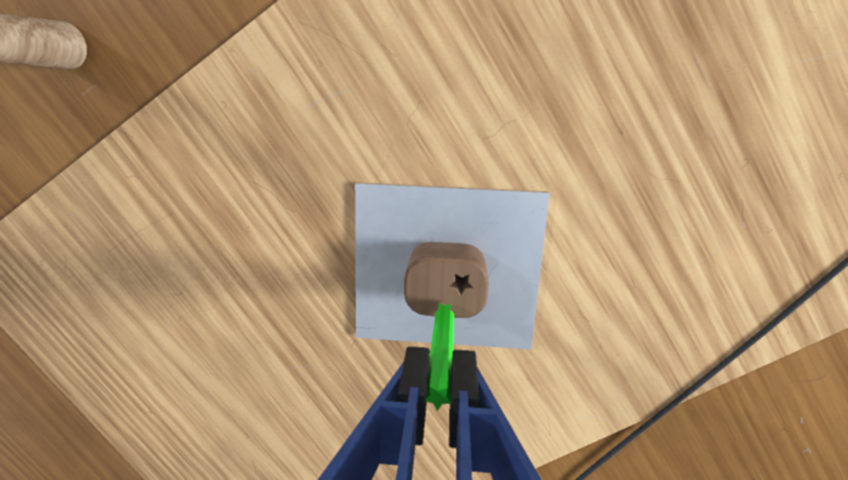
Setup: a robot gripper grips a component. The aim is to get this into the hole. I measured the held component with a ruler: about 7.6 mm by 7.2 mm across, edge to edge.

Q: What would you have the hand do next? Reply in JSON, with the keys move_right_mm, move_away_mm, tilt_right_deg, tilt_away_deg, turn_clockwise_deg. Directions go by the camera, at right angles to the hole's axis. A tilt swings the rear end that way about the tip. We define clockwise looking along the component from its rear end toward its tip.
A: {"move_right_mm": 6.6, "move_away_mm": -10.6, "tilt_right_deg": 0, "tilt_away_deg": 6, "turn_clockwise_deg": 0}
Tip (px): x=444, y=310
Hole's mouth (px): x=461, y=283
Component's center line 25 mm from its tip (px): x=442, y=334
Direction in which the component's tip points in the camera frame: [0.08, -0.19, 0.98]
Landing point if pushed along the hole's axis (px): x=444, y=307
